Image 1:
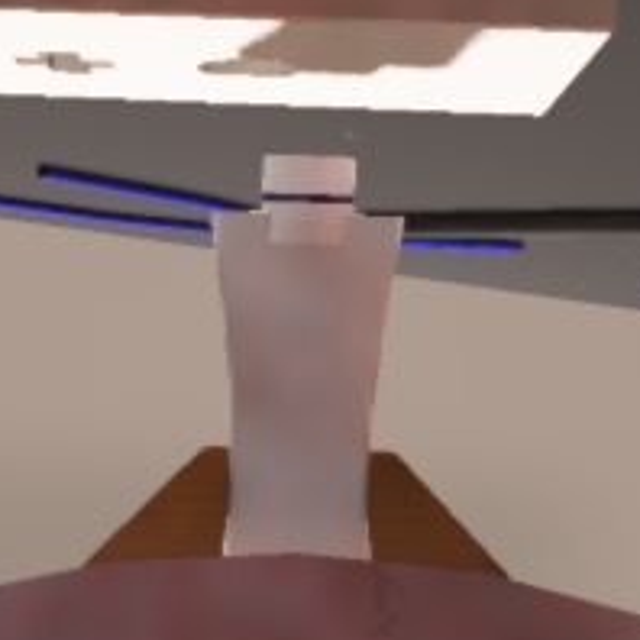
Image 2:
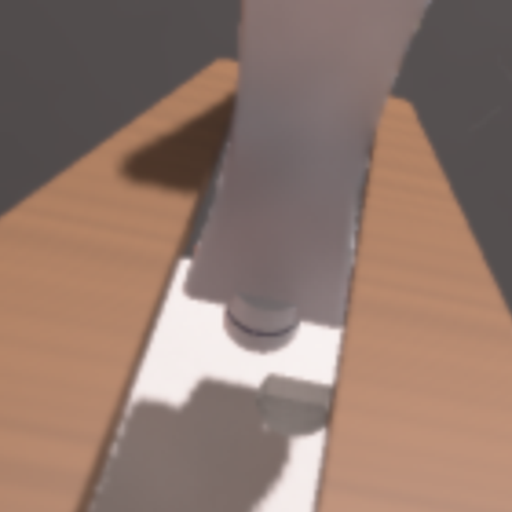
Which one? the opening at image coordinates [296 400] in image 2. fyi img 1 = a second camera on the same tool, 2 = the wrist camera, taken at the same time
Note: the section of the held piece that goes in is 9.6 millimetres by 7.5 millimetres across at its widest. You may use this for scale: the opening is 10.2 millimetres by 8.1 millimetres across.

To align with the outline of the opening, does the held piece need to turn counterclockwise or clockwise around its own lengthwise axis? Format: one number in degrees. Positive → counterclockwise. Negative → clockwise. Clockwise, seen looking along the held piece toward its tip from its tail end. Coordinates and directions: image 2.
+1
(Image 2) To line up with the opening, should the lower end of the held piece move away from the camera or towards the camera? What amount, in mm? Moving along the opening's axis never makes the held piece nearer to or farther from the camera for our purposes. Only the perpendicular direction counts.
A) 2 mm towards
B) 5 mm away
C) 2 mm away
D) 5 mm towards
D
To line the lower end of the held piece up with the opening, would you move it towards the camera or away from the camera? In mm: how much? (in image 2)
towards, 5 mm
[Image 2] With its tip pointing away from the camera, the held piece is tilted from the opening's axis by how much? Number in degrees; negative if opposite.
-7
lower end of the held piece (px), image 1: (309, 157)
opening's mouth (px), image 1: (246, 70)
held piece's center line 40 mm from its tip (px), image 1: (296, 533)
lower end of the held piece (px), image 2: (260, 323)
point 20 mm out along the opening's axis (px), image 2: (321, 319)
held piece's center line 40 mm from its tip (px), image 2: (312, 87)
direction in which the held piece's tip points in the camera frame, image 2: [-0.25, 0.72, 0.64]
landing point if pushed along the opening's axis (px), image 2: (253, 353)
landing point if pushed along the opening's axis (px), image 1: (312, 83)
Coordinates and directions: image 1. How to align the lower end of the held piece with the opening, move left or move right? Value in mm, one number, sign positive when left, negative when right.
+7
